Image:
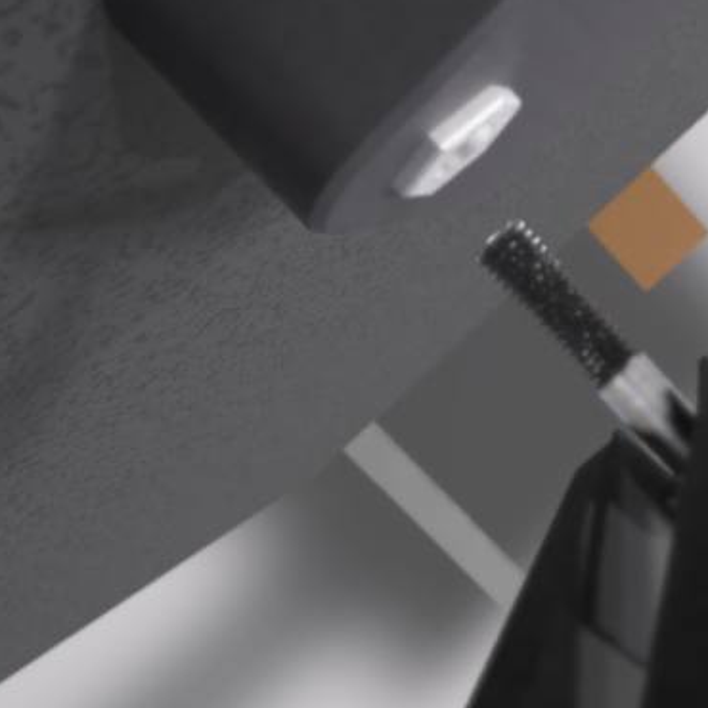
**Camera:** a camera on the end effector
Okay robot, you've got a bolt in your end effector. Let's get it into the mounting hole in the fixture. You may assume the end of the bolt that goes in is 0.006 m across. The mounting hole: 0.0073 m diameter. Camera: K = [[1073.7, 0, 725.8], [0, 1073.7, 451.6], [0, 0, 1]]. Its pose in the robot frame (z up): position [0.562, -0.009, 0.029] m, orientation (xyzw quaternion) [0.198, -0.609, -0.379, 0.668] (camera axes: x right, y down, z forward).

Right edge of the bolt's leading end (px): [518, 216]

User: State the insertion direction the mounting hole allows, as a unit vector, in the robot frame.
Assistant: [0.00, 0.00, -1.00]
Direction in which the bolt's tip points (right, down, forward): [-0.66, -0.73, -0.18]
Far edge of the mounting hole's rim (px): [469, 156]

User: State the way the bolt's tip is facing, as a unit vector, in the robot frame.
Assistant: [0.00, 0.00, -1.00]

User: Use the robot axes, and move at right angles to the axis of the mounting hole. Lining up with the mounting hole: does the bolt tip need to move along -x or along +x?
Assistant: -x
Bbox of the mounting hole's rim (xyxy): [436, 123, 494, 177]

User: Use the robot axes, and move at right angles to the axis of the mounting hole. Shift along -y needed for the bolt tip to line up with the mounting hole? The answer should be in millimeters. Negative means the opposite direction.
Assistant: 3.0

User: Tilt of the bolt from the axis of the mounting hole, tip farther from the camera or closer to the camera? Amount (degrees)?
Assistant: 0°
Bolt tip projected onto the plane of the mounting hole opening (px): [435, 172]
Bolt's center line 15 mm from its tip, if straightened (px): [605, 356]
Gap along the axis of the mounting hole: 7.9 mm
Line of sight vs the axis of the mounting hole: 80°
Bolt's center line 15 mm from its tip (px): [605, 356]
